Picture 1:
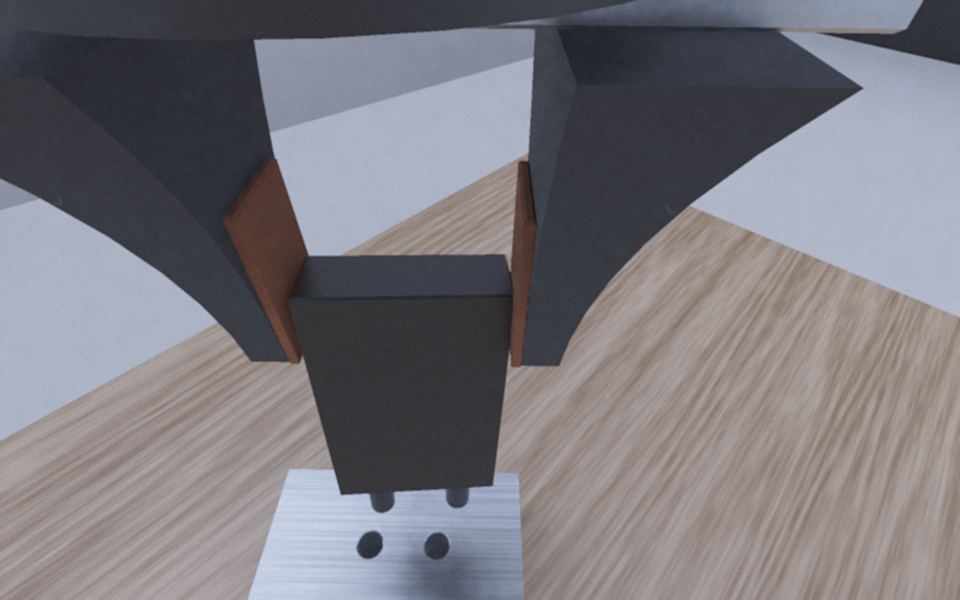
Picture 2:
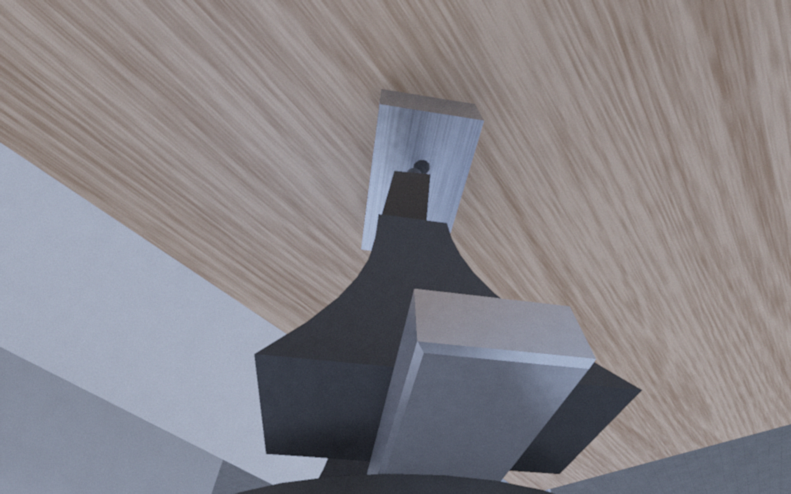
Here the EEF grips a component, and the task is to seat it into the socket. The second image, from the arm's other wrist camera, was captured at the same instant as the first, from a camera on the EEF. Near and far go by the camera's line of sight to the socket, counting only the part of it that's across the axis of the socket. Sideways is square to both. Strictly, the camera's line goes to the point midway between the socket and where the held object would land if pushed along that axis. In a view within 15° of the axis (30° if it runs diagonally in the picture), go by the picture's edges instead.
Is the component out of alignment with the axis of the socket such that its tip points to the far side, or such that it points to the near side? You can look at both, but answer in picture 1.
near side
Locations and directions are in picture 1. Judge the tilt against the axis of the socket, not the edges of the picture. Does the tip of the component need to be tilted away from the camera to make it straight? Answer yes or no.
yes
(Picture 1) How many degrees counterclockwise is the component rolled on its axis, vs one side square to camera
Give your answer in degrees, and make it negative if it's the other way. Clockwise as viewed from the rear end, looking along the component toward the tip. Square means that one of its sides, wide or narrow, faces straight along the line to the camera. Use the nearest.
-4
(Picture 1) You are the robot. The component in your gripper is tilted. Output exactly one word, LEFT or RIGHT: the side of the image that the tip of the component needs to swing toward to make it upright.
RIGHT
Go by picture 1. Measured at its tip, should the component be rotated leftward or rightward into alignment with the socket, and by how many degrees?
Rightward, 5°
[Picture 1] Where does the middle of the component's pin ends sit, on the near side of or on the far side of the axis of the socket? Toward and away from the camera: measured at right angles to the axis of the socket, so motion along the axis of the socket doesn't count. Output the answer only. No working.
far side
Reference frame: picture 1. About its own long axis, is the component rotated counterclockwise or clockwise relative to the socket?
counterclockwise
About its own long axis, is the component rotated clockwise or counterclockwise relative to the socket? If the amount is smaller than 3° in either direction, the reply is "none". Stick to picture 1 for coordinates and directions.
counterclockwise
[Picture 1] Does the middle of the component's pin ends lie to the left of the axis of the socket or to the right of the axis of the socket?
right
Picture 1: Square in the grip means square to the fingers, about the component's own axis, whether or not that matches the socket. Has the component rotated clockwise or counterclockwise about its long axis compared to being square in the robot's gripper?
counterclockwise
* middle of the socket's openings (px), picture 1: (403, 544)
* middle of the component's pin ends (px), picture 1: (420, 500)
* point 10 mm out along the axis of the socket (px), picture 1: (399, 532)
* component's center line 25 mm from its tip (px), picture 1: (417, 442)
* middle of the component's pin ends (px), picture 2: (411, 197)
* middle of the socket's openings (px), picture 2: (417, 187)
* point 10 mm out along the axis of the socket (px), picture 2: (418, 198)
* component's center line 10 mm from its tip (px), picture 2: (409, 209)
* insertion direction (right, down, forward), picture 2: [0.00, -0.61, 0.79]
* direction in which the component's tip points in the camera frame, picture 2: [0.11, -0.56, 0.82]
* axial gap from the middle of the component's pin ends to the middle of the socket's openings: 20.5 mm
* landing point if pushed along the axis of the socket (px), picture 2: (410, 173)
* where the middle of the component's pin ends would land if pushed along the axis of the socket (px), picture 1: (426, 528)
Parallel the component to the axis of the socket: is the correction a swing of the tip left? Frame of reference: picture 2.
yes
